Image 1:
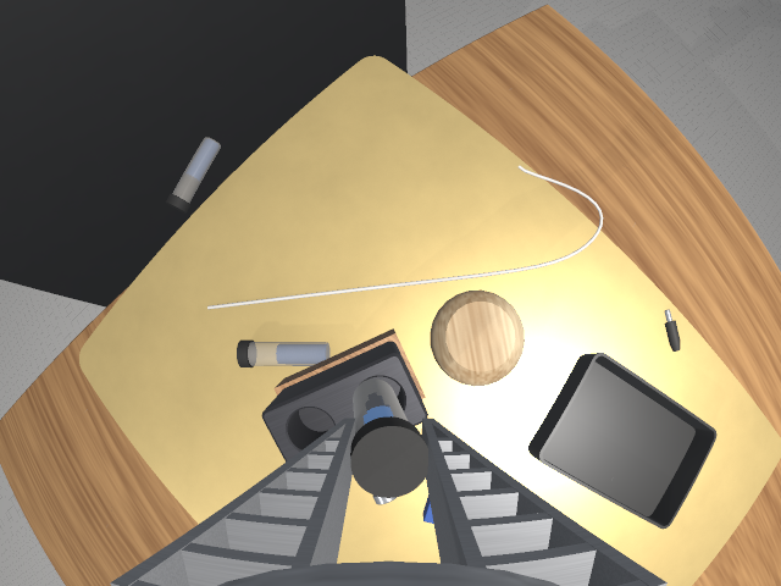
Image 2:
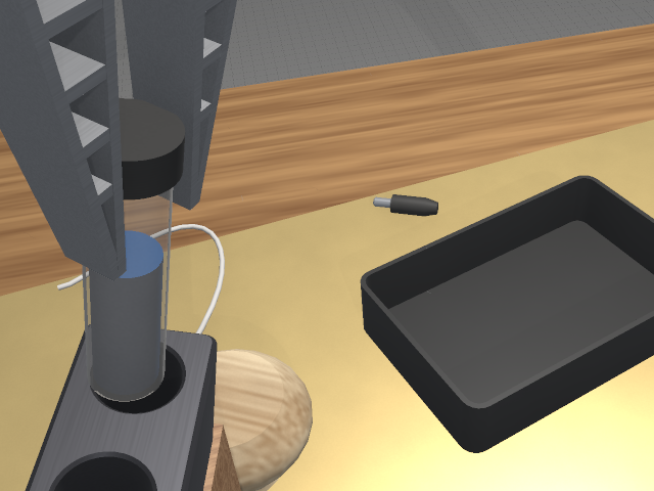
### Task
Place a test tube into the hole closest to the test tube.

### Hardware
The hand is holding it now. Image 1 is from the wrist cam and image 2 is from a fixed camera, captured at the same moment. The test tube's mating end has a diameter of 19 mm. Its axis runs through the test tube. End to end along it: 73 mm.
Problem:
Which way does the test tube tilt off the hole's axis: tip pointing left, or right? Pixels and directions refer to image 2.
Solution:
left

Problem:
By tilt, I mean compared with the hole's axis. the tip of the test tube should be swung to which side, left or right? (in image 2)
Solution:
right

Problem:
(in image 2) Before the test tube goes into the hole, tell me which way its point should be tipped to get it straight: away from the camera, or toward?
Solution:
Away

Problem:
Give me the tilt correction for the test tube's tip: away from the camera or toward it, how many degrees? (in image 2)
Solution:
Away from the camera, 3°

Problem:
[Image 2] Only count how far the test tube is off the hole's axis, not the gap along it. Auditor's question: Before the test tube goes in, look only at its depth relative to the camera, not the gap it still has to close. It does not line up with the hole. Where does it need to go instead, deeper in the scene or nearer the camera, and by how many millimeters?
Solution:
Deeper in the scene, 0.9 mm

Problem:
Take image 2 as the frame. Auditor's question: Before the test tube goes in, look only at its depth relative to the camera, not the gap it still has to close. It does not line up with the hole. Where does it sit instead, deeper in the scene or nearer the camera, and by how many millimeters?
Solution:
Nearer the camera, 0.9 mm
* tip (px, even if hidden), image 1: (374, 398)
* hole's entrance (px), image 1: (379, 401)
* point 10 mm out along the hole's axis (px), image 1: (380, 407)
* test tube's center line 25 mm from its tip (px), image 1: (378, 415)
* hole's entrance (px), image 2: (138, 374)
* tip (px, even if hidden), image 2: (126, 374)
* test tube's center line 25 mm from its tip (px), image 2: (126, 303)
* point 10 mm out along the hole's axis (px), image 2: (136, 349)
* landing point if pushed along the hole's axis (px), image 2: (126, 378)
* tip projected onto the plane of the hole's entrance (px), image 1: (374, 397)

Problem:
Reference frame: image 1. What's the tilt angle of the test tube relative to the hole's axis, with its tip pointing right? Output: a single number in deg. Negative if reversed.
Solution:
-4

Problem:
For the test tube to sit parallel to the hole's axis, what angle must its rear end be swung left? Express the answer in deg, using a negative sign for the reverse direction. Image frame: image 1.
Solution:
4
